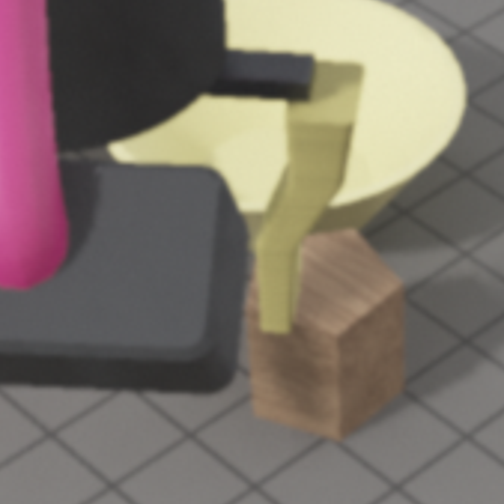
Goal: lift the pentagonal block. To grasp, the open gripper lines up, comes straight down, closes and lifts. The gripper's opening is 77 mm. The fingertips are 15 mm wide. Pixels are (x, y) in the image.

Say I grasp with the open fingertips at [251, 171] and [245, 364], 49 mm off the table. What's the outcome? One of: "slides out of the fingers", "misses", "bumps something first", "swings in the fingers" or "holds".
misses
